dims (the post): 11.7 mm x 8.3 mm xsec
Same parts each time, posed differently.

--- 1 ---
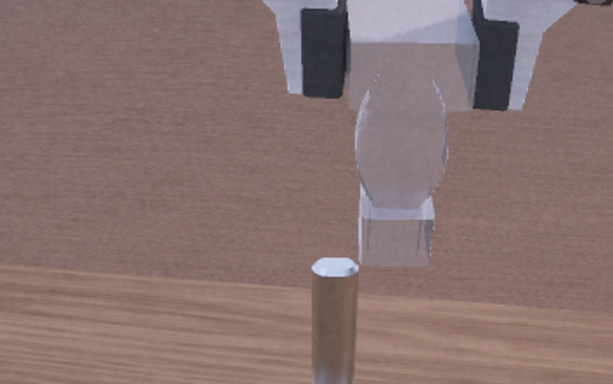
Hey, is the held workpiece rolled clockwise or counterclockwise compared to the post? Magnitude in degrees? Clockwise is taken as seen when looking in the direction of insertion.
0 deg

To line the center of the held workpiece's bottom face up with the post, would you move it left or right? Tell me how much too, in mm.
left, 14 mm

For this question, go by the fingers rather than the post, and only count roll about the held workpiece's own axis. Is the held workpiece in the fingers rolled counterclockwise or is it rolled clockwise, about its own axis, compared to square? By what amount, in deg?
counterclockwise, 6 deg

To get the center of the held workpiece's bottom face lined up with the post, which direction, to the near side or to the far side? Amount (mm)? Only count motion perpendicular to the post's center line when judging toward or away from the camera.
0 mm

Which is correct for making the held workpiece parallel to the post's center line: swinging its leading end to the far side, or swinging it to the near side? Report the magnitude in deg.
near side, 13 deg

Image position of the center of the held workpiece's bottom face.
[392, 248]

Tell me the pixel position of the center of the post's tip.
[335, 263]

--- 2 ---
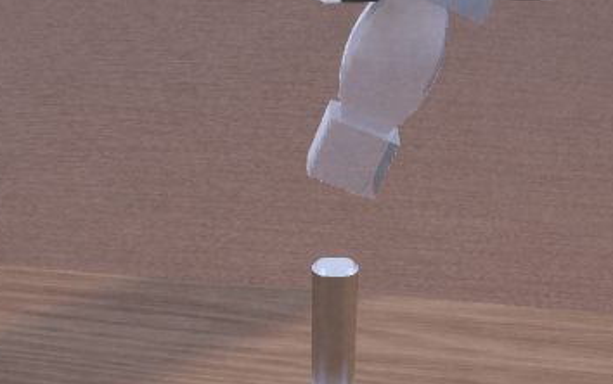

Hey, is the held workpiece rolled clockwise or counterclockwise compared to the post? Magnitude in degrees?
clockwise, 1 deg

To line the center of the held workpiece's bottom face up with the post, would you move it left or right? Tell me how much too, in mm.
left, 1 mm

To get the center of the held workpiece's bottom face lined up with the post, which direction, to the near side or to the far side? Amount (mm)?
far side, 2 mm

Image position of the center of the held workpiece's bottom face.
[340, 176]

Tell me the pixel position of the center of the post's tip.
[335, 263]

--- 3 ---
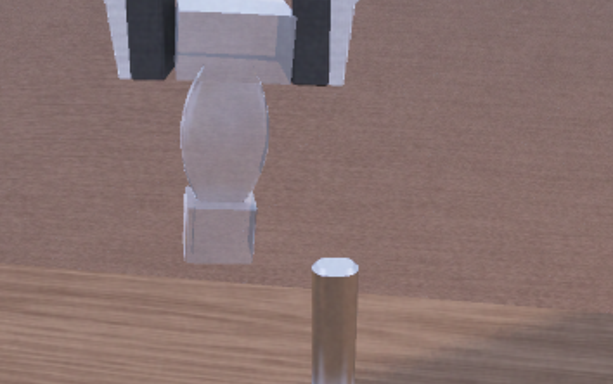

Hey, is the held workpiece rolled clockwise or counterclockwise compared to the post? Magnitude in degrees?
counterclockwise, 11 deg

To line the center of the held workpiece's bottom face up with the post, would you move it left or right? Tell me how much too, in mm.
right, 29 mm

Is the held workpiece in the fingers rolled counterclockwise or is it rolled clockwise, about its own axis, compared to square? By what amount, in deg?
counterclockwise, 14 deg

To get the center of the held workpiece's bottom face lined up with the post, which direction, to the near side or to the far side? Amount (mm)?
near side, 3 mm

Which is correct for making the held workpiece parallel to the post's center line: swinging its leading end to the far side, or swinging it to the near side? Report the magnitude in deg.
far side, 2 deg

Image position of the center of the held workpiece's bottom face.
[216, 251]

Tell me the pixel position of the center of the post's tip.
[335, 263]

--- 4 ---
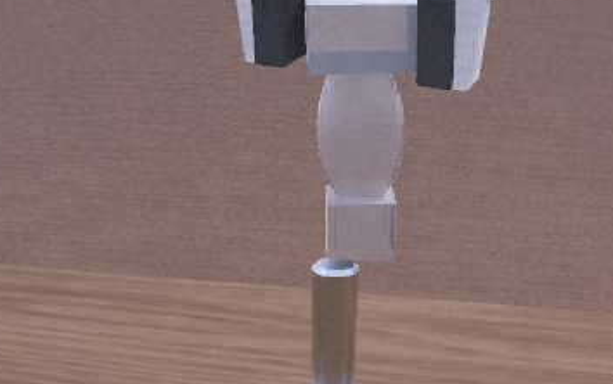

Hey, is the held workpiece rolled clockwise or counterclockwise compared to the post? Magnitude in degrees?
counterclockwise, 2 deg

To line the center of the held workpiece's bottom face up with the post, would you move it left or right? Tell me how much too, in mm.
left, 6 mm

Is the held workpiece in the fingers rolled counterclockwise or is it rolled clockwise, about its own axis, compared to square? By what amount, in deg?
counterclockwise, 26 deg

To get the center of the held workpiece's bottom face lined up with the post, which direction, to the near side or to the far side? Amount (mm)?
near side, 4 mm

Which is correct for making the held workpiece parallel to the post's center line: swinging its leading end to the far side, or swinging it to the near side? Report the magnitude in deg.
far side, 4 deg

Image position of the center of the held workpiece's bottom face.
[359, 249]

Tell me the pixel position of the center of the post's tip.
[335, 263]

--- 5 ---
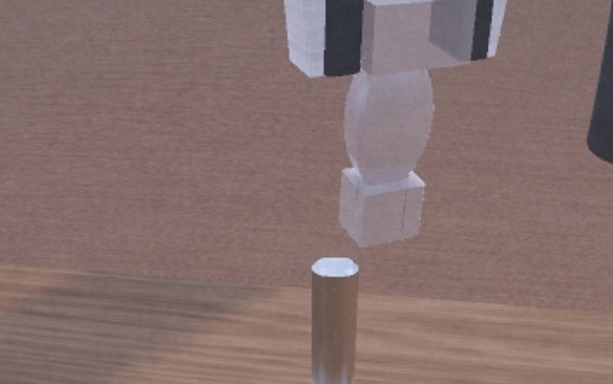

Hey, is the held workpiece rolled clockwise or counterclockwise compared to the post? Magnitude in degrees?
counterclockwise, 25 deg

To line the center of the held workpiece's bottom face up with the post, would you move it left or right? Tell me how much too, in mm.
left, 10 mm

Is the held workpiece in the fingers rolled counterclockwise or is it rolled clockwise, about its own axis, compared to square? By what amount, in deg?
0 deg

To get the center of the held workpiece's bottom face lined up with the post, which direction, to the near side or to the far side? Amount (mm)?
near side, 7 mm

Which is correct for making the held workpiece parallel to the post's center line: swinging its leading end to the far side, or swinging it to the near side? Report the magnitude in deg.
near side, 5 deg

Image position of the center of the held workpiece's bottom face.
[378, 228]

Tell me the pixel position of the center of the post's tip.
[335, 263]

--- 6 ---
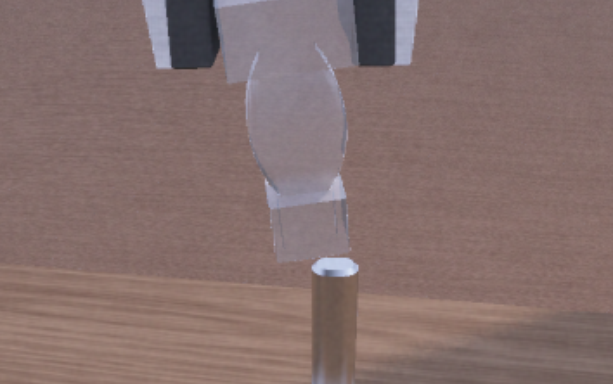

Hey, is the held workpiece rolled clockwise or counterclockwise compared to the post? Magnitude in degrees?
counterclockwise, 7 deg

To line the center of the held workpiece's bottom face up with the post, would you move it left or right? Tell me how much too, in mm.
right, 6 mm

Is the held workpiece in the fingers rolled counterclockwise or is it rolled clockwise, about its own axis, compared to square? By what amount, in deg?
counterclockwise, 7 deg

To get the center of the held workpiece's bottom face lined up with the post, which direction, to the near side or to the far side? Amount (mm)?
far side, 12 mm

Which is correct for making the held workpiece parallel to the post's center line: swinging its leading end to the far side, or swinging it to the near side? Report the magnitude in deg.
near side, 8 deg

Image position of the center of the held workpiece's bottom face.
[310, 241]

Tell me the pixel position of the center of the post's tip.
[335, 263]

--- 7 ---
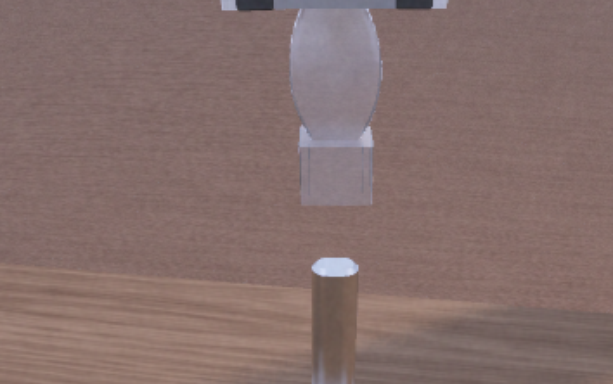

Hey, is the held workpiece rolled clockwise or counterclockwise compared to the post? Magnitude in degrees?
0 deg

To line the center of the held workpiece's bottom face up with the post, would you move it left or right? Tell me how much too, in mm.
0 mm

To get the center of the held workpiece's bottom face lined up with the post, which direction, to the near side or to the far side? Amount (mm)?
0 mm

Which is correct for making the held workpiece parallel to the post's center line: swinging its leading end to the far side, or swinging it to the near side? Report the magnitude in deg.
0 deg

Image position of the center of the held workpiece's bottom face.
[335, 193]

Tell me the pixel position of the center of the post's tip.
[335, 263]

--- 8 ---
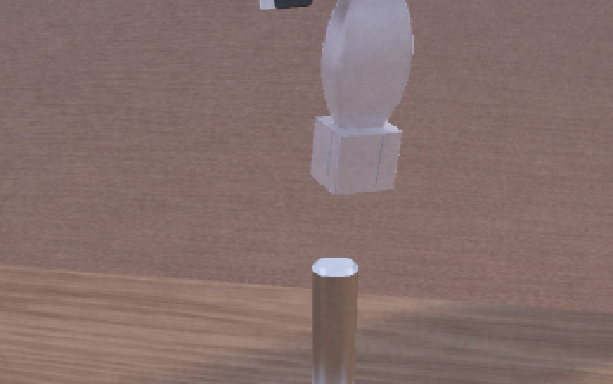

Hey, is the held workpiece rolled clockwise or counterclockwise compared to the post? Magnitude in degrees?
counterclockwise, 27 deg

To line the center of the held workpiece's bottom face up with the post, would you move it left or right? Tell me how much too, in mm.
left, 4 mm

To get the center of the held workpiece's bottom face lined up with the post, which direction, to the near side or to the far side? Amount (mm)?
near side, 4 mm

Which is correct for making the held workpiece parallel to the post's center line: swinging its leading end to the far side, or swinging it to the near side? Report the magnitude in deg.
far side, 2 deg

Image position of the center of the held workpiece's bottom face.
[351, 182]

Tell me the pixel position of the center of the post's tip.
[335, 263]
